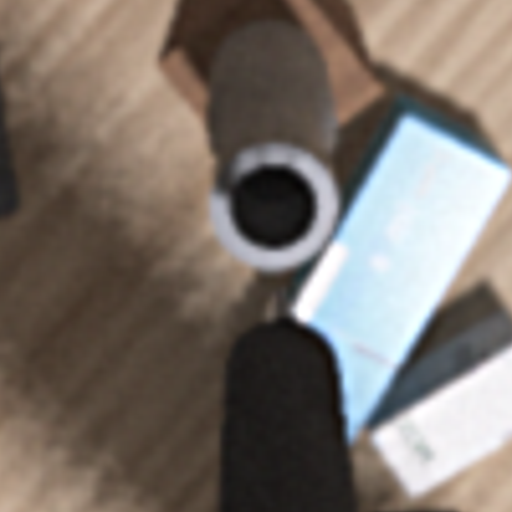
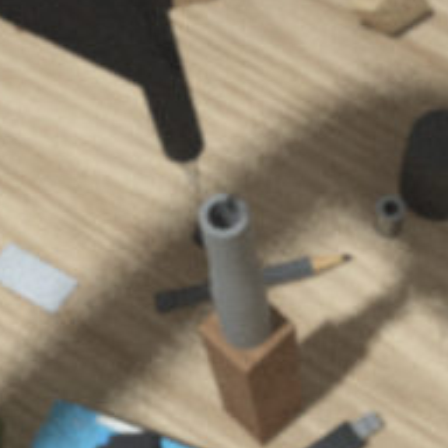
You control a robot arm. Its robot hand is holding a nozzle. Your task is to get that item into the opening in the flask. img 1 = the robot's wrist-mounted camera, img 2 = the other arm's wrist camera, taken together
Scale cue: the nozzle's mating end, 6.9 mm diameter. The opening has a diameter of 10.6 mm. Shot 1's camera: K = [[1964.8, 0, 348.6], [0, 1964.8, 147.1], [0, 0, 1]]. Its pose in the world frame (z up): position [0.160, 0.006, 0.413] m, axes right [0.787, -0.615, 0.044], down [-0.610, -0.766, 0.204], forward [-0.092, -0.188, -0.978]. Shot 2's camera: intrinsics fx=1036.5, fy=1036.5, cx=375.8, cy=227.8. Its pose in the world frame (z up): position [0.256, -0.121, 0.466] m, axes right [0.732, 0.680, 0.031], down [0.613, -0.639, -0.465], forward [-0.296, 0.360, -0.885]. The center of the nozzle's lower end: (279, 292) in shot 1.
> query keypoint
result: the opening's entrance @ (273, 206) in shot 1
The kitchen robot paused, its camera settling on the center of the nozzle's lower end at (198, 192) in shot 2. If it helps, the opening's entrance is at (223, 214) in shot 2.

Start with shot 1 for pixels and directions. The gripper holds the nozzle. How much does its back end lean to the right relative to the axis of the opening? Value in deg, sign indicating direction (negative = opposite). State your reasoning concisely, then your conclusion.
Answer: Leading end at (279, 292)
50 mm back along its center line: (286, 474)
If it were straight, that would be at (285, 455)
The difference has a component of 0.3 px to the right
At about 11.79 px/mm, that's 0.3 / 11.79 = 0.0 mm
Its back end leans asin(0.0 / 50) = 0° that way
=> 0
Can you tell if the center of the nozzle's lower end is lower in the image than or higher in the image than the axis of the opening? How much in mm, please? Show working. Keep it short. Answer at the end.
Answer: Leading end at (279, 292), opening at (273, 206)
Gap along the axis ≈ 16.2 mm
Pushed straight in, it lands at (278, 254)
Its miss has a component of 48.1 px toward the bottom of the picture
Scale that way ≈ 8.27 px/mm
Offset = 48.1 / 8.27 = 5.8 mm
=> lower, 5.8 mm
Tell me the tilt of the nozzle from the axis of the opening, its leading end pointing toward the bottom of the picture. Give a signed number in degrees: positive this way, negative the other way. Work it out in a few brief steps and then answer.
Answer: Leading end at (279, 292)
50 mm back along its center line: (286, 474)
If it were straight, that would be at (285, 455)
The difference has a component of 18.5 px toward the bottom of the picture
At about 11.15 px/mm, that's 18.5 / 11.15 = 1.7 mm
Its back end leans asin(1.7 / 50) = 2° that way, so its leading end points toward the top of the picture
=> -2
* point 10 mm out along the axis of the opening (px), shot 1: (274, 227)
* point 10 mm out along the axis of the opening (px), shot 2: (220, 198)
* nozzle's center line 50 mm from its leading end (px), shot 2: (166, 92)
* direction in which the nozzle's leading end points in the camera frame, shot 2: [0.00, 0.46, 0.89]
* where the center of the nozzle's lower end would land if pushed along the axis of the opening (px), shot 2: (204, 218)
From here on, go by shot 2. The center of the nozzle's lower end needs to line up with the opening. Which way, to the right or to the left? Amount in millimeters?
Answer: right, 5.8 mm
